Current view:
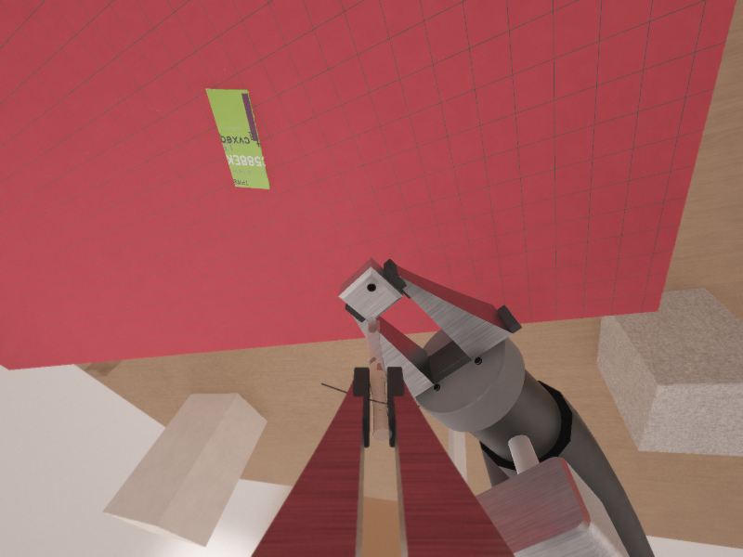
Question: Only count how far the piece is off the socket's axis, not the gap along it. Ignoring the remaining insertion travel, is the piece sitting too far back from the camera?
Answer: Yes.
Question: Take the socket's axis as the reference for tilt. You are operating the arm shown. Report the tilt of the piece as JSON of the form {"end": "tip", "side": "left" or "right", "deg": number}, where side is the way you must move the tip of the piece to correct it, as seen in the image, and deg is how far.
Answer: {"end": "tip", "side": "right", "deg": 4}
